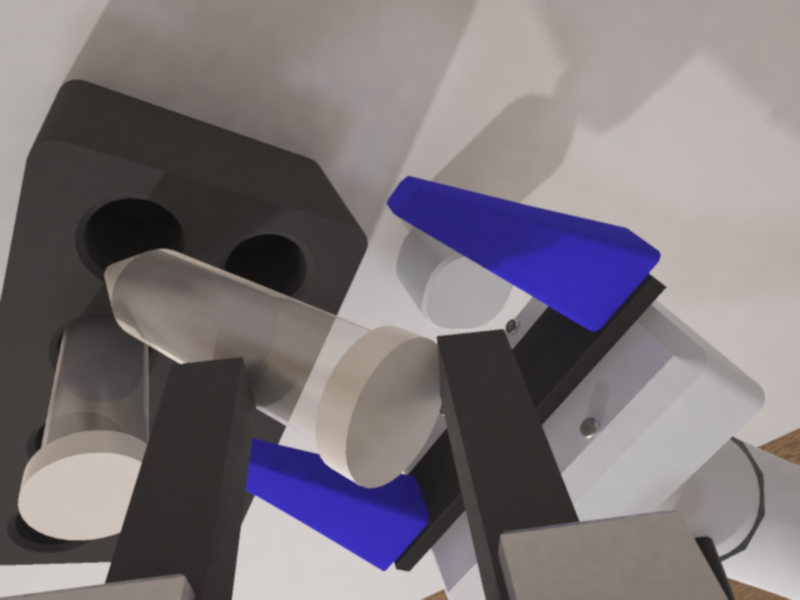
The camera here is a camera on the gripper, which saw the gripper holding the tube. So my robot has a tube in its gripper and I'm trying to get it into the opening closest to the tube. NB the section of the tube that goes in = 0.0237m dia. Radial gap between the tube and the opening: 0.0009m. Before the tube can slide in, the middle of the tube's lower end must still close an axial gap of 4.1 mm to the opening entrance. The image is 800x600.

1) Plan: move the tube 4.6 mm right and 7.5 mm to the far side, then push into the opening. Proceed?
Not yet. That move goes the wrong way. Swing the tube's back end 28.6 deg left and 15.3 deg to the far side, pivoting on its tip. Shift the tube 4.6 mm right and 7.5 mm to the near side. Then guide it straight in.

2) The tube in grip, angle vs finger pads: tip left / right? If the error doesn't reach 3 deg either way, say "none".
left

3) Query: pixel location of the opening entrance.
(135, 244)

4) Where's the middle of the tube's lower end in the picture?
(115, 273)

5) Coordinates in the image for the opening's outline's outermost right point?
(184, 248)

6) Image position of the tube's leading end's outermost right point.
(125, 273)

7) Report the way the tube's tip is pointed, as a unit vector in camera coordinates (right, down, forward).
[-0.79, -0.28, 0.55]

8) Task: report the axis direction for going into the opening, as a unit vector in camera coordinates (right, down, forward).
[-0.35, -0.53, 0.77]

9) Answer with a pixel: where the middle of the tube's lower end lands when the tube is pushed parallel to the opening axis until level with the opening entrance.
(116, 266)

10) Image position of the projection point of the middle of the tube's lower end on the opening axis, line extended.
(135, 250)
